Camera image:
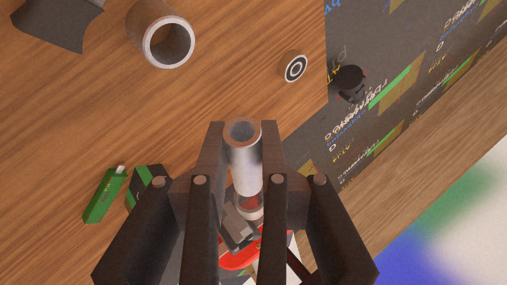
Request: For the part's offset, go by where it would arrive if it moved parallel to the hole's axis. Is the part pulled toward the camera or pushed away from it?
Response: pushed

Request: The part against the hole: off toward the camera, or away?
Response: away

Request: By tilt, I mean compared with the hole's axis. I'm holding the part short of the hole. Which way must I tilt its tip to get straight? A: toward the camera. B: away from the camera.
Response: B

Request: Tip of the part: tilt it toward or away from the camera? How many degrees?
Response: Away, 7.6°
